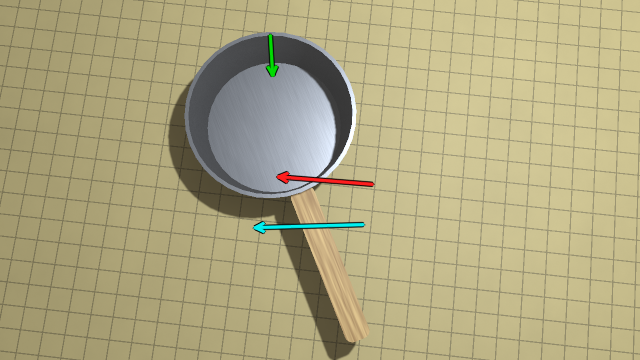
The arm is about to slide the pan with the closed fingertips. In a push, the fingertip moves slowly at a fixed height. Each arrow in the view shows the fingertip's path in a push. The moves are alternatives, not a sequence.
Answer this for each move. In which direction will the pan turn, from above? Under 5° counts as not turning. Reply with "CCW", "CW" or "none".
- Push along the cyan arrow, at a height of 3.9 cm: CW
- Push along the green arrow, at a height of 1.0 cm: none
